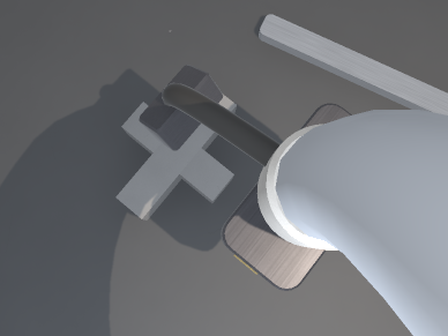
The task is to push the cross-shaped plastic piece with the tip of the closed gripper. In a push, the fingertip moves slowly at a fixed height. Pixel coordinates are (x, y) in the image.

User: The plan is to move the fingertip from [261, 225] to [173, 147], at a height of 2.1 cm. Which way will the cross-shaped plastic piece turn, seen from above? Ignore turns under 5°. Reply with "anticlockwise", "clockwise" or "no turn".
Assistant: no turn
